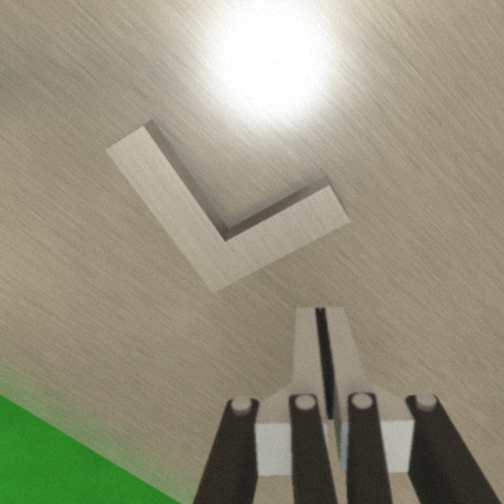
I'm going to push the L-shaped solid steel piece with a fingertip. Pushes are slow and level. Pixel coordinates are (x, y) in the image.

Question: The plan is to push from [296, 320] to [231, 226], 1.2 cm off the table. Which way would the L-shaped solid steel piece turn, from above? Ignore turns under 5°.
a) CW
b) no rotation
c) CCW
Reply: b
